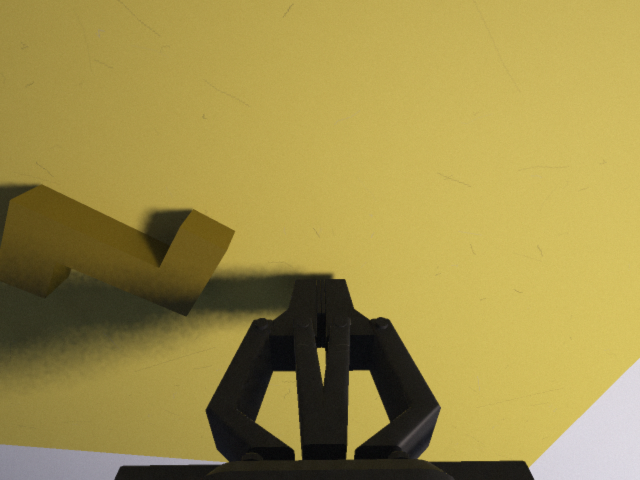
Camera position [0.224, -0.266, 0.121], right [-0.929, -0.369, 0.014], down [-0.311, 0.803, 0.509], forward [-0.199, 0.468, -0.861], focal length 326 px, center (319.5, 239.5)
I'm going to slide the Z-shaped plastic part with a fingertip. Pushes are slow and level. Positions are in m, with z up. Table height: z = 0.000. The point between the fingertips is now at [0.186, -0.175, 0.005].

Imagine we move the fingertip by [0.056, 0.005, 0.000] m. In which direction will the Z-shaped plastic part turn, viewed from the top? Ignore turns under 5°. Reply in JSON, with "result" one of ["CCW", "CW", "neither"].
{"result": "neither"}

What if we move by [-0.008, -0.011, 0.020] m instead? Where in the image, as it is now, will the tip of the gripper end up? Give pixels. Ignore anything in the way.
[350, 315]

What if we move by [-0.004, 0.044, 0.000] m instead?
[295, 359]

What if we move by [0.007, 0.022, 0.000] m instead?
[289, 324]
